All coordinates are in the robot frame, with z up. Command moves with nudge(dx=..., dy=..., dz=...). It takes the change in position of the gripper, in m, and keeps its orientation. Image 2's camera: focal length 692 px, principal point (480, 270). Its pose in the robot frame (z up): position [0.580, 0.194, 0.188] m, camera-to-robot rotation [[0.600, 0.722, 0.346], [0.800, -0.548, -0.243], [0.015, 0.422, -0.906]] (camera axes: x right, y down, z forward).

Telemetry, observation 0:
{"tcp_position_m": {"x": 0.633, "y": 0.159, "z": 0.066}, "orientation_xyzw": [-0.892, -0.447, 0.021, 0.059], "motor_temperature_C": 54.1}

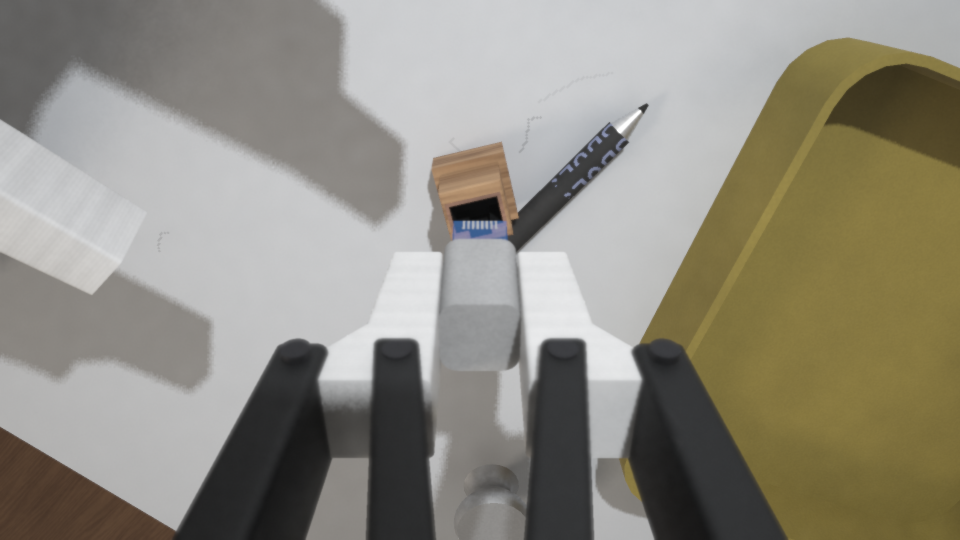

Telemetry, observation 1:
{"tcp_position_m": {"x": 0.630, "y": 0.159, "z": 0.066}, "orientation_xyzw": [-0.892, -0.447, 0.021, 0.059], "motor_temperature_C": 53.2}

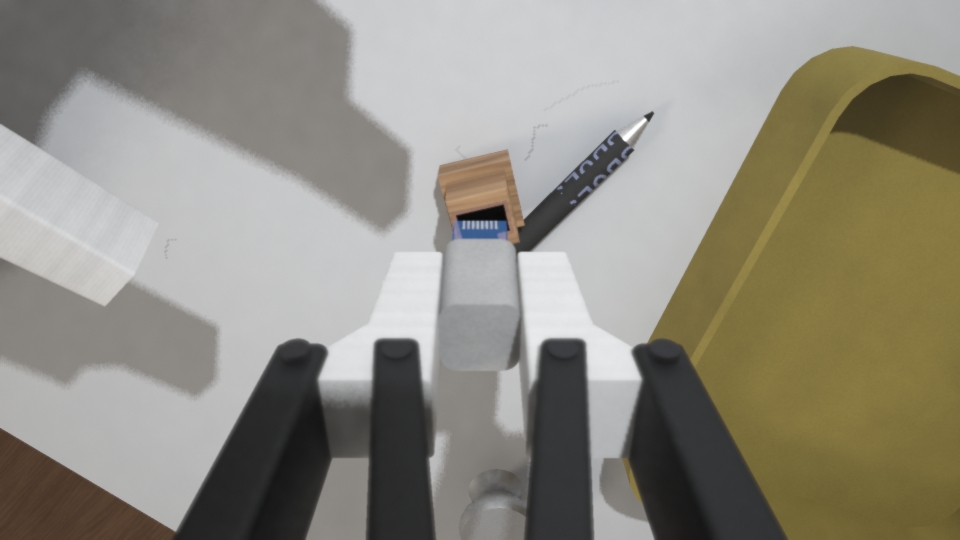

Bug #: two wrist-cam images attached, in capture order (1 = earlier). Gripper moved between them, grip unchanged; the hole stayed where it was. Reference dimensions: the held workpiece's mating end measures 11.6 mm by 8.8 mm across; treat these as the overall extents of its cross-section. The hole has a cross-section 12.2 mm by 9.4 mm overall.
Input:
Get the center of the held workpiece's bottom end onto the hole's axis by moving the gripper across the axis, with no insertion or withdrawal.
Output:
nudge(dx=0.004, dy=-0.002, dz=0.000)

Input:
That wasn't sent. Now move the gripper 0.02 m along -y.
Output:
nudge(dx=0.000, dy=-0.020, dz=0.000)
